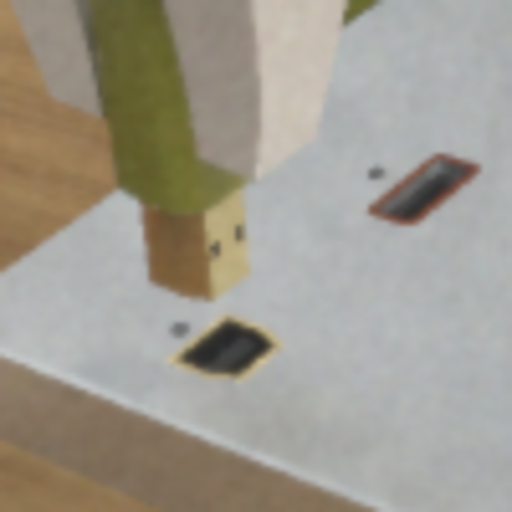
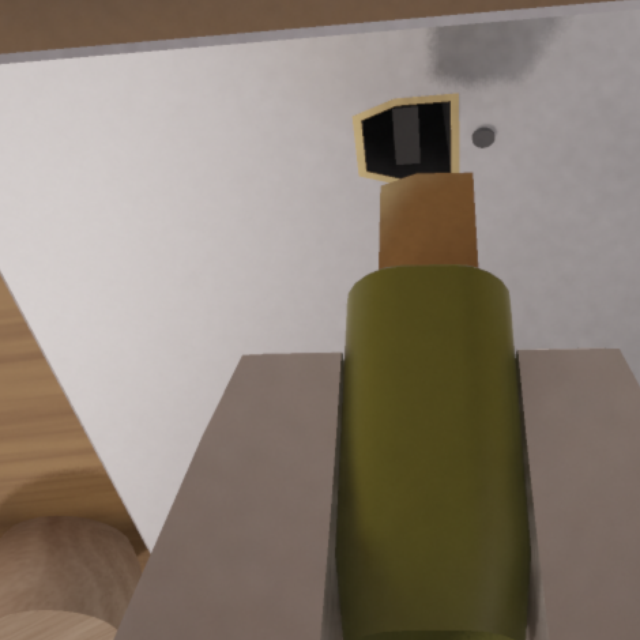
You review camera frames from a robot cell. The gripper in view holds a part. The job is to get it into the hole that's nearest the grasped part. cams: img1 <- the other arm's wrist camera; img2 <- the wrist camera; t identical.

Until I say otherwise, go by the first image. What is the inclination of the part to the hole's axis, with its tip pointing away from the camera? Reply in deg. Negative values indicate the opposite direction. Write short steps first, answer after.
If it were straight, the part would be seen about 57° from end-on
It's seen about 54° from end-on
Its rear end leans 57 - 54 = 3° closer to the camera, so its tip points farther from the camera
Answer: 3

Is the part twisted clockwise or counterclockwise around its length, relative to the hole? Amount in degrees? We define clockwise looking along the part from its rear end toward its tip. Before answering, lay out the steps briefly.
Across its tip, its midline runs from [176, 264] to [232, 289]
Matched to the hole, that would run from [176, 264] to [232, 288]
So it's rolled about 1° clockwise
Answer: Clockwise, 1 degree

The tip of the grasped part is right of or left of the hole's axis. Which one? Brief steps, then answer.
Tip at [204, 276], hole at [229, 349]
Gap along the axis ≈ 9.1 mm
Pushed straight in, it lands at [216, 351]
Its miss has a component of 12.7 px left
Scale that way ≈ 9.82 px/mm
Offset = 12.7 / 9.82 = 1.3 mm
Answer: Left
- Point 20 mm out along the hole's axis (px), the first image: [201, 179]
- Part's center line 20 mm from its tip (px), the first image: [184, 99]
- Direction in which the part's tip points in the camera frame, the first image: [0.05, 0.72, 0.69]
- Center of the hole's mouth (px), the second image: [407, 142]
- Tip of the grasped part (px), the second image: [426, 208]
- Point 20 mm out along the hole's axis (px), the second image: [425, 318]
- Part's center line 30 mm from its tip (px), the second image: [432, 542]
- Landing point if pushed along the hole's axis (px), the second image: [418, 134]

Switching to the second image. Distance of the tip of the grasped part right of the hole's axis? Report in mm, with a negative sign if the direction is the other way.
1.0

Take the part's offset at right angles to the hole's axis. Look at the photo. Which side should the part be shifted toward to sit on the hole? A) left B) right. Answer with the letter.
A

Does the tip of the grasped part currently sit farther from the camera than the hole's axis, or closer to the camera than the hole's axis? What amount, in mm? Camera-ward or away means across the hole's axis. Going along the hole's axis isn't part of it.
Closer, 0.8 mm

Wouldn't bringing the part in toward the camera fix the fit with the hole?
No
